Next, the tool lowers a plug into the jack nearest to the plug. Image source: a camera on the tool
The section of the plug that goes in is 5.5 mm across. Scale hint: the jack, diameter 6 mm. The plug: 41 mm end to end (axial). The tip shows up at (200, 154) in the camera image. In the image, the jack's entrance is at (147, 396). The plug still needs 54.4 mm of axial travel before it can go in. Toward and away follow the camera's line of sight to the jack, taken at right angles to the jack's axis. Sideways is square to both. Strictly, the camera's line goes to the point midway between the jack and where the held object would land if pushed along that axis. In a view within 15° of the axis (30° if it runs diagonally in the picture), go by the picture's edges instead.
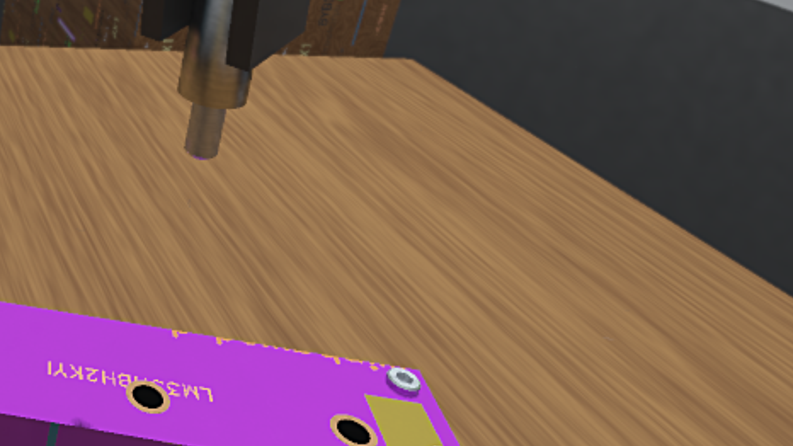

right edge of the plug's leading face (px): (211, 157)
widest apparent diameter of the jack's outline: 33 px
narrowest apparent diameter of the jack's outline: 21 px
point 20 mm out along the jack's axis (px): (168, 313)
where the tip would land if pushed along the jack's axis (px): (140, 403)
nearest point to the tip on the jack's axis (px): (207, 149)
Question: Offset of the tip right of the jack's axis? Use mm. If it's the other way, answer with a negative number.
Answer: -1
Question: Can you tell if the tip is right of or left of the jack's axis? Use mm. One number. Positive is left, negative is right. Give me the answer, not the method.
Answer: 1
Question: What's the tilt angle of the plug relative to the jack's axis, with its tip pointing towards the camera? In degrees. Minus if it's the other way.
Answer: 1
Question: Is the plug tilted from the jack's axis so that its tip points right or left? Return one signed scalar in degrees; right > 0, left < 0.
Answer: 2
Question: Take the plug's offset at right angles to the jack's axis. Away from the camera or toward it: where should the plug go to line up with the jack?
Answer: Away from it
